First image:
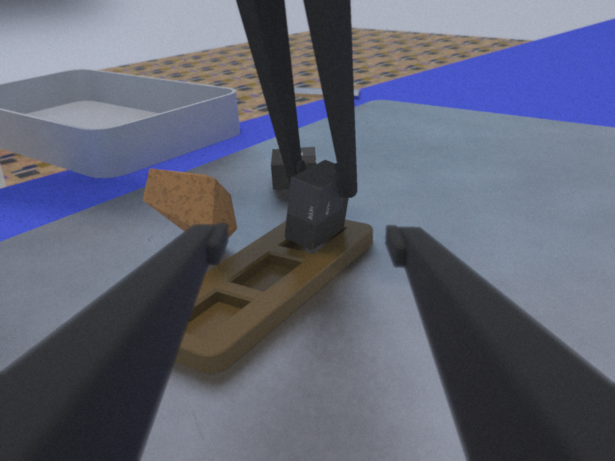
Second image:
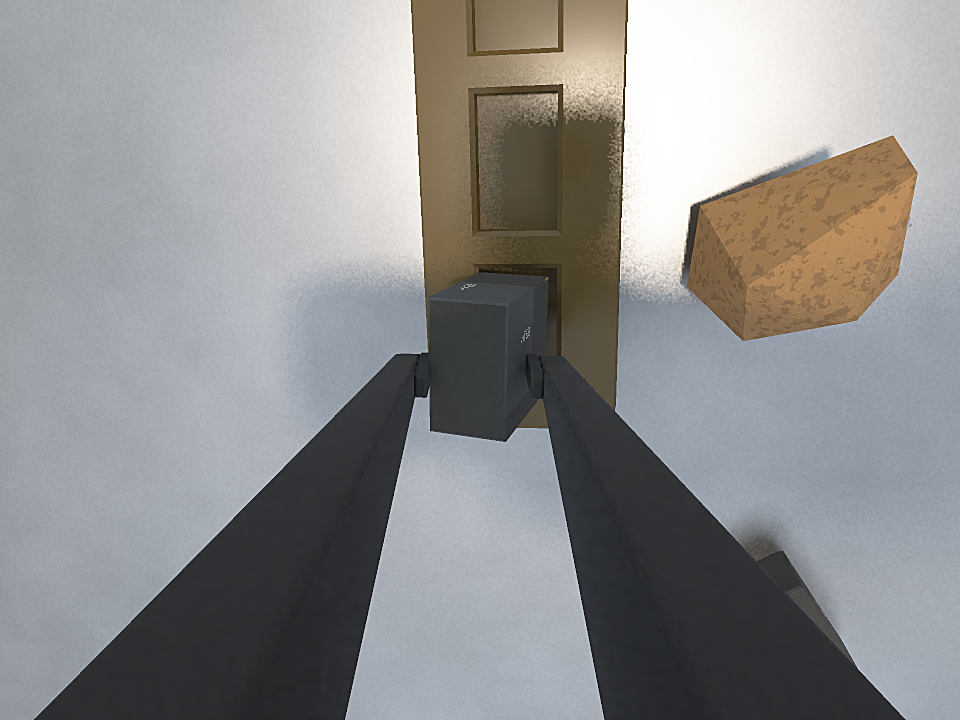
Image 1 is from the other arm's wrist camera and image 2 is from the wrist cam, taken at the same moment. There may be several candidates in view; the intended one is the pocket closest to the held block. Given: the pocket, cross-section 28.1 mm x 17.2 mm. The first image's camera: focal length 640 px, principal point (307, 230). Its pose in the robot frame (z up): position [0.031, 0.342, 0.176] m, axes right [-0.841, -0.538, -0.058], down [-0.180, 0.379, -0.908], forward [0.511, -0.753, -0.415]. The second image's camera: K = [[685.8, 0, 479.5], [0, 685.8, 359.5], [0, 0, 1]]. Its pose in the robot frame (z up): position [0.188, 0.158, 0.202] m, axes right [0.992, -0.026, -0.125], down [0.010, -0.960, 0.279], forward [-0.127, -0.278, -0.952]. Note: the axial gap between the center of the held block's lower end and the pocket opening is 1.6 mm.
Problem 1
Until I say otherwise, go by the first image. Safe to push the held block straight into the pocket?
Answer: No. Tilt the held block's back end 9° to the left and 7° further from the camera, pivoting on its leading end. Turn it 2° anticlockwise, as seen from its back end. Then guide it straight in.
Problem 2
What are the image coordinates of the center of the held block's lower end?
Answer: (314, 233)
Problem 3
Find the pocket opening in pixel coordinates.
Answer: (313, 236)
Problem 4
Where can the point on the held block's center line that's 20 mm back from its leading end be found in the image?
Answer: (319, 194)
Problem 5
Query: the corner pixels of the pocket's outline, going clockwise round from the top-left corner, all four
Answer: (280, 244), (313, 221), (345, 228), (312, 252)
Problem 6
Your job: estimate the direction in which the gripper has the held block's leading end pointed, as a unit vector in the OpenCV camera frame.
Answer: [-0.11, 0.85, 0.51]
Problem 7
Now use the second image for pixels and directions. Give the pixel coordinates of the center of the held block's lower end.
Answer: (513, 332)
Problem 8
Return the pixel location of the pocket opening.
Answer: (517, 331)
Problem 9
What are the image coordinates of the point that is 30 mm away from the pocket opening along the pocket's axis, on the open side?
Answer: (506, 370)
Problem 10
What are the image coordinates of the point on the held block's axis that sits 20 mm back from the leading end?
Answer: (485, 355)
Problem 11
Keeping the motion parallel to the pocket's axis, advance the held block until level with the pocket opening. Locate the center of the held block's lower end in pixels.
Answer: (514, 330)
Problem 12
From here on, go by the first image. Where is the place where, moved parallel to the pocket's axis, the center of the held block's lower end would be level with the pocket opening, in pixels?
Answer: (314, 236)
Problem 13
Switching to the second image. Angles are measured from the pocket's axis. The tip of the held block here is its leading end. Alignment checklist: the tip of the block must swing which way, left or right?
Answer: left
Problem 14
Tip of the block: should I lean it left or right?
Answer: Left.
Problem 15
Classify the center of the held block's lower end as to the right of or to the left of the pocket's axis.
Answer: left
